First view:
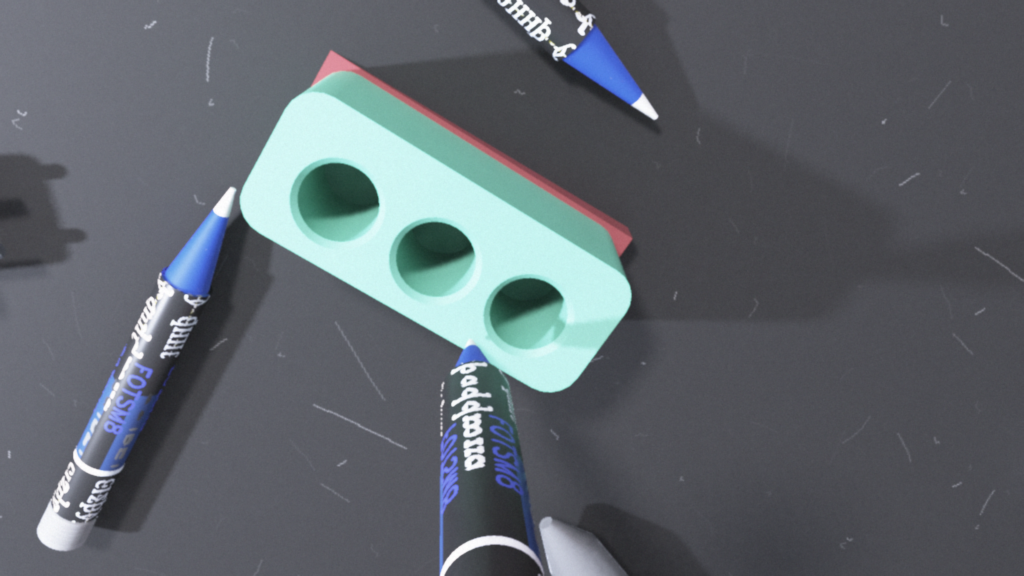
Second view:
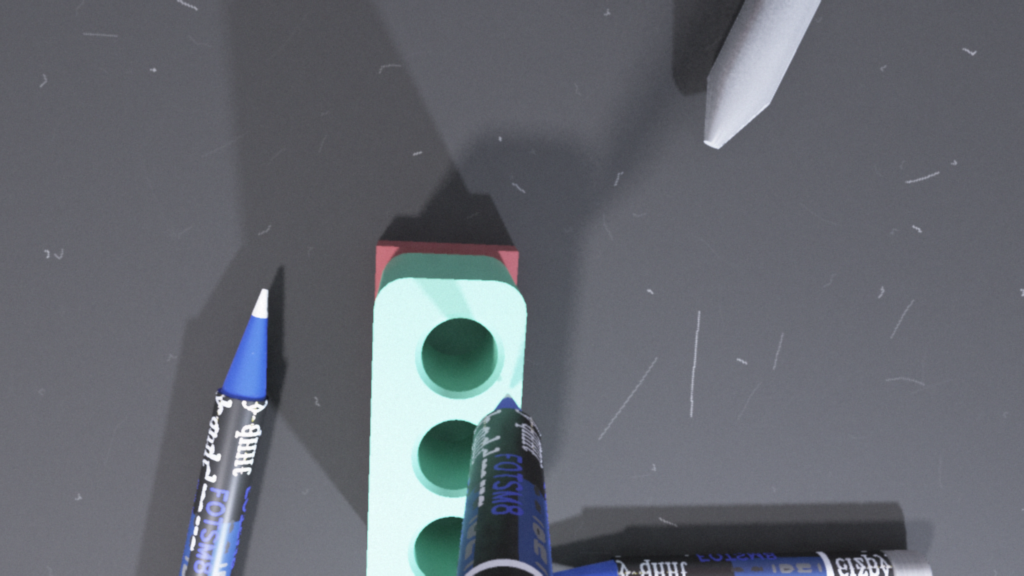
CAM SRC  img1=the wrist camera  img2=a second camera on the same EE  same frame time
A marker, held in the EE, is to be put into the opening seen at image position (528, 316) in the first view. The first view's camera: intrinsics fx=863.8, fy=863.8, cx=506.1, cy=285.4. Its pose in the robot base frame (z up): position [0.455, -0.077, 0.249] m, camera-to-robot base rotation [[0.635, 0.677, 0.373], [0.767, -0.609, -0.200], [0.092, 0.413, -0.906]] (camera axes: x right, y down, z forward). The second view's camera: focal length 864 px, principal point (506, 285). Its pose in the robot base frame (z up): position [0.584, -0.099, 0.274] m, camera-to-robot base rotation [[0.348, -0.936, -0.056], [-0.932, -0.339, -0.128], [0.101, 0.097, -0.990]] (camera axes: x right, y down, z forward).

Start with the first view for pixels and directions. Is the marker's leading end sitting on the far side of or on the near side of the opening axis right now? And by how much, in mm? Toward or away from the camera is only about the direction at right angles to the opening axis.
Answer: far side, 6.2 mm
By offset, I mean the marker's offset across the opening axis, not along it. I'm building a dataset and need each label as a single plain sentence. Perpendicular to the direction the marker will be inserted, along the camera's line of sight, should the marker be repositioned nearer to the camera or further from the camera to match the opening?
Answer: It should be repositioned nearer to the camera.
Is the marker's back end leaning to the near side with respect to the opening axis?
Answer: yes
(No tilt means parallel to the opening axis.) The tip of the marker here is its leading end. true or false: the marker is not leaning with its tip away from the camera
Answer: false
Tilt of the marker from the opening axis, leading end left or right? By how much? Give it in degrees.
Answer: left, 3.9 degrees
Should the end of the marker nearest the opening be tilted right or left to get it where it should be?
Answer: right
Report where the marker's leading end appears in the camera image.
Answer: (471, 341)
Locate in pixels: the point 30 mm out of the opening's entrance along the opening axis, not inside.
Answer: (531, 368)
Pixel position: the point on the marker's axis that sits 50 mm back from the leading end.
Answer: (478, 426)
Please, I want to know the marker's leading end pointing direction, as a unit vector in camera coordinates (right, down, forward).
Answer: [-0.07, -0.29, 0.96]
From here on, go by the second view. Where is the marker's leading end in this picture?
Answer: (507, 395)
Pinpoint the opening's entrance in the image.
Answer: (460, 356)
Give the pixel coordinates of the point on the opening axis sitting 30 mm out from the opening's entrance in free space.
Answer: (465, 393)
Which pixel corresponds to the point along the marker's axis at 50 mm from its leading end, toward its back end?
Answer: (506, 469)
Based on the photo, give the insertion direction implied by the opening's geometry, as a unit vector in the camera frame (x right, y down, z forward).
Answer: [-0.10, -0.20, 0.97]
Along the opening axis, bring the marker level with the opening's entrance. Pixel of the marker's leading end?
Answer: (506, 392)
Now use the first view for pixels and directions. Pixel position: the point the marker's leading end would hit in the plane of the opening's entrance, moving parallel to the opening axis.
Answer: (471, 337)
